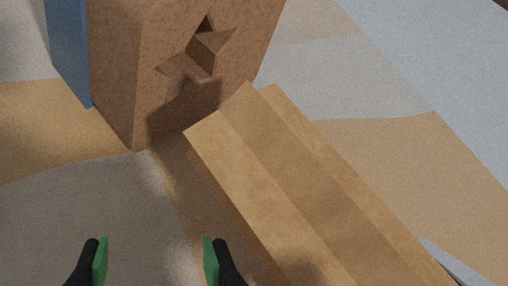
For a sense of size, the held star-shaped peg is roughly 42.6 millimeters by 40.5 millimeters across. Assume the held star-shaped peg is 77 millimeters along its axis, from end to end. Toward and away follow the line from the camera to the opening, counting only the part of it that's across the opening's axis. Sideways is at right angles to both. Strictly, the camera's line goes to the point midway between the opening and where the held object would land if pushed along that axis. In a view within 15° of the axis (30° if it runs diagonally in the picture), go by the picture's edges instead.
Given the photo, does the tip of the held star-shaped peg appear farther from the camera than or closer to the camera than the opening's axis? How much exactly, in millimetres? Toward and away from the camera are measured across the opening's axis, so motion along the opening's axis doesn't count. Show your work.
Tip at (225, 115), opening at (196, 60)
Gap along the axis ≈ 26.8 mm
Pushed straight in, it lands at (178, 69)
Its miss has a component of 7.4 px closer to the camera
Scale that way ≈ 1.19 px/mm
Offset = 7.4 / 1.19 = 6.2 mm
Answer: 6.2 mm closer
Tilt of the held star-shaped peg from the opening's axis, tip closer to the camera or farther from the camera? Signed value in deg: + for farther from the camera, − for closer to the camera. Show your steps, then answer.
If it were straight, the held star-shaped peg would be seen about 71° from end-on
It's seen about 75° from end-on
Its tail end leans 75 - 71 = 4° farther from the camera, so its tip points closer to the camera
Answer: -4
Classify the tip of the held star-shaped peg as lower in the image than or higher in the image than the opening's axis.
lower
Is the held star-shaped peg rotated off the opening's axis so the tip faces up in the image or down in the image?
up
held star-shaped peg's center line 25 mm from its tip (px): (272, 175)
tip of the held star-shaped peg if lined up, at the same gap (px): (244, 105)
